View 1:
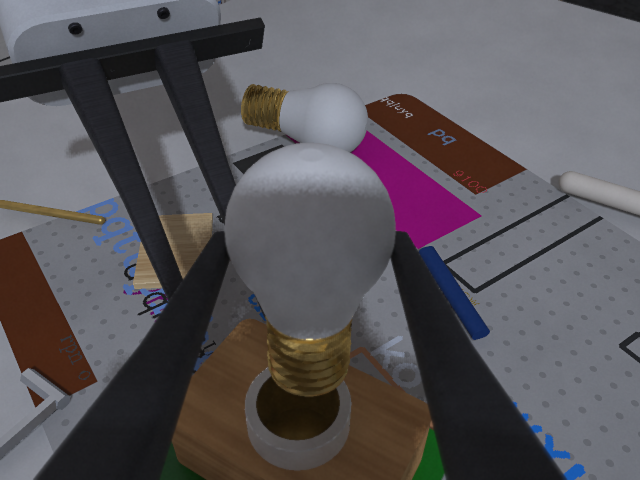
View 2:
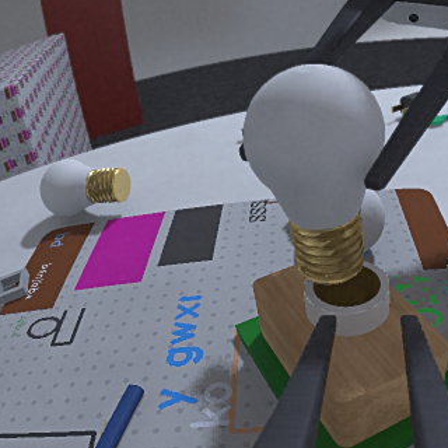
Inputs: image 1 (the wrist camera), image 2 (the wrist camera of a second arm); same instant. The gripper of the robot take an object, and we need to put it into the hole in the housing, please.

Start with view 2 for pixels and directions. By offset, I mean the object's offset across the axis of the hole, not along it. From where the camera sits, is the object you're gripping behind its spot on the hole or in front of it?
In front
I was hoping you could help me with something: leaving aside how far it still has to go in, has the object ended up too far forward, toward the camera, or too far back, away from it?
forward
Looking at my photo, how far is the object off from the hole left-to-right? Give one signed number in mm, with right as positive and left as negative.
-5.6 mm
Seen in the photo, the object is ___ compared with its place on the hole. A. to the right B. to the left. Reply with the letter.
B
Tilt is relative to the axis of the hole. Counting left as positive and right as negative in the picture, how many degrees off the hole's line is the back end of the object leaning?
3°
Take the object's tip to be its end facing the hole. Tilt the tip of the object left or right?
Left
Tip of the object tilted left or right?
Right
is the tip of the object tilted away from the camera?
yes
